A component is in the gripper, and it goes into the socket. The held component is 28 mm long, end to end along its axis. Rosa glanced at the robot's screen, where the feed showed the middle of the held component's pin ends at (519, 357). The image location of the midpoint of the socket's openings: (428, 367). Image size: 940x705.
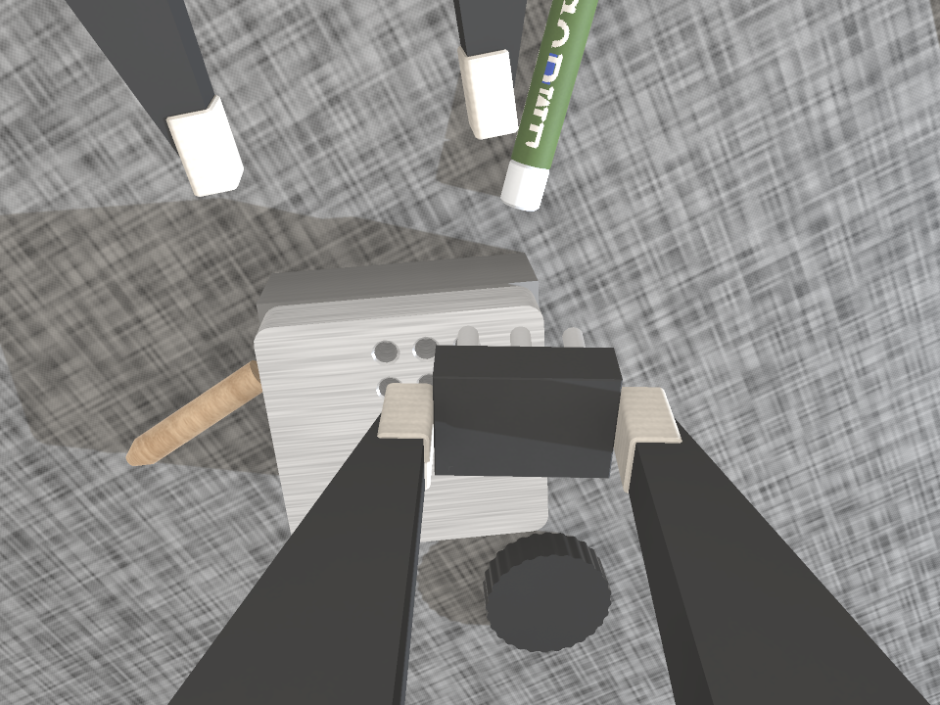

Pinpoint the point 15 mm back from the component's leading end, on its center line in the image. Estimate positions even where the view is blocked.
(521, 393)
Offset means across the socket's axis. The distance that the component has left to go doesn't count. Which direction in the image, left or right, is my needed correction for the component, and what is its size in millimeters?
Left, 24.1 mm
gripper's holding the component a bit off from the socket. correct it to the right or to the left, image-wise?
to the left
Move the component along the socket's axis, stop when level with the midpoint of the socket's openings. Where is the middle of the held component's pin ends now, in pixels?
(497, 290)
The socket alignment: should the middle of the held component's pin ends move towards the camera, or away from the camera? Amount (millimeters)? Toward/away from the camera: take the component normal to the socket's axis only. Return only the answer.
20.5 mm away
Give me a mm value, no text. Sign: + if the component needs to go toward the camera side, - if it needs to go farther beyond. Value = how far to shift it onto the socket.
-20.5
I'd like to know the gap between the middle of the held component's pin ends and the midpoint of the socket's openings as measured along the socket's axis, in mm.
45.8
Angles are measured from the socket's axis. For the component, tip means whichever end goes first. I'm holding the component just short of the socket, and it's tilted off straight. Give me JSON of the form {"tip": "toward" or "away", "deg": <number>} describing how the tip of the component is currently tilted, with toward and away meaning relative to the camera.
{"tip": "toward", "deg": 5.8}
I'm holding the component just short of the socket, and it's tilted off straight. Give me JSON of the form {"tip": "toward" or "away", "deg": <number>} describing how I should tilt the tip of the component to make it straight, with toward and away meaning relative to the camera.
{"tip": "away", "deg": 5.8}
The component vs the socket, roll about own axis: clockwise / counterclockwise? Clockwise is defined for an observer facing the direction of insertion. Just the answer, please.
clockwise
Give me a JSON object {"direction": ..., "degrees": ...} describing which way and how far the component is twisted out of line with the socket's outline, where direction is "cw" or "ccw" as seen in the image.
{"direction": "cw", "degrees": 3.8}
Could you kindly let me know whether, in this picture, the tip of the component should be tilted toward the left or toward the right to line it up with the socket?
The tip should be tilted toward the left.
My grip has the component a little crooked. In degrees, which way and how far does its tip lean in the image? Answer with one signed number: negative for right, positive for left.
-6.2°
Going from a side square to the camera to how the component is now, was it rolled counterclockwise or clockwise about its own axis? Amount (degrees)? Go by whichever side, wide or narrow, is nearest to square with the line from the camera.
6.0 deg clockwise
